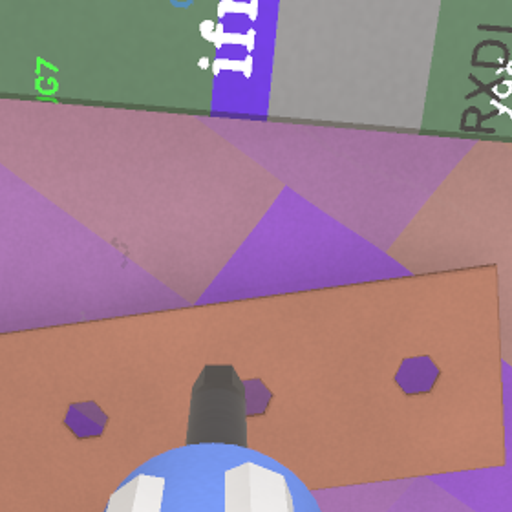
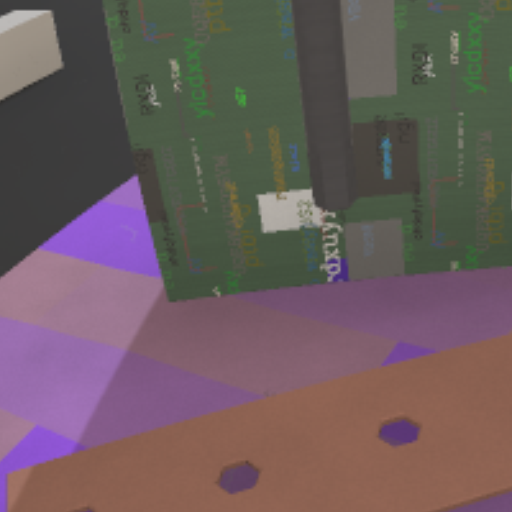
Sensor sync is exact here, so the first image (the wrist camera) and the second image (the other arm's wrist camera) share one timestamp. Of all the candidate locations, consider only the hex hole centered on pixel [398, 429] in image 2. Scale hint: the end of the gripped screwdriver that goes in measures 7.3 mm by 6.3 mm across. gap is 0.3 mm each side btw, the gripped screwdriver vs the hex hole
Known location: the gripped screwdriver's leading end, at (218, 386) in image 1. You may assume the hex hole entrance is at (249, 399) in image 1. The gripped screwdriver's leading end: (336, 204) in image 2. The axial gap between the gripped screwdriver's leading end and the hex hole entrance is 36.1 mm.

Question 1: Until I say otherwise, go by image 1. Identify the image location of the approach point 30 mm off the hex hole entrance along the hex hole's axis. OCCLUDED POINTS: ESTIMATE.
(255, 476)

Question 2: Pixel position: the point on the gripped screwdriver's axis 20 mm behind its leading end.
(216, 432)

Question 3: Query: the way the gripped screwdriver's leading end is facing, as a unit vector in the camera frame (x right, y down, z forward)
[0.02, -0.33, 0.94]

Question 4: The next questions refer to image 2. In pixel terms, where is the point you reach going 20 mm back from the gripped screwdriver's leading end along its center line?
(323, 86)

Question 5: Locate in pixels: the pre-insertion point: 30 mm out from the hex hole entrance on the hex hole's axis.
(388, 287)

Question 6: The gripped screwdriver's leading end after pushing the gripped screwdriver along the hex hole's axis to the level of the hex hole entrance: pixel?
(354, 372)

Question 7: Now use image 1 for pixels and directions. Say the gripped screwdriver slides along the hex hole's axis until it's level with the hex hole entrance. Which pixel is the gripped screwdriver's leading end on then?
(218, 305)

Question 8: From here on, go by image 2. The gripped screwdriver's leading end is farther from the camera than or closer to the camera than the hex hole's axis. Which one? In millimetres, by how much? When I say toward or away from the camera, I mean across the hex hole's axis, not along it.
16 mm farther

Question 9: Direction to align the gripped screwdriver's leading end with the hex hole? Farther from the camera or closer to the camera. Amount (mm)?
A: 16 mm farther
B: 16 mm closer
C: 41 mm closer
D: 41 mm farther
B

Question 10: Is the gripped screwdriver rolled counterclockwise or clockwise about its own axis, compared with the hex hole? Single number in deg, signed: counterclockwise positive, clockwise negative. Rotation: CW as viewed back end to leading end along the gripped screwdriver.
-9

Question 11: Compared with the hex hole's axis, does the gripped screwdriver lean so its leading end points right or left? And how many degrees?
1° right

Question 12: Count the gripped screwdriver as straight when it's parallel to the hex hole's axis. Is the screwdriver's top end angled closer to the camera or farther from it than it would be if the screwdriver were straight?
It's angled farther from the camera.

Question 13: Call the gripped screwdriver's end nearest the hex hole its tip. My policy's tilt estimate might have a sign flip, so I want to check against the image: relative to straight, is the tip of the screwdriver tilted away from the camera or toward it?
The tip is tilted toward the camera.

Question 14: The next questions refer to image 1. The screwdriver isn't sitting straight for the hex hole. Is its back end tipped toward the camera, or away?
Toward

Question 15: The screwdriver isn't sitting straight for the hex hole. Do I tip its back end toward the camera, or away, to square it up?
Away

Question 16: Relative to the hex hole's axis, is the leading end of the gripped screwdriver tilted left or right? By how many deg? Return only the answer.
0°

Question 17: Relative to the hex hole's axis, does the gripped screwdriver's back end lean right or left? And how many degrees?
0°
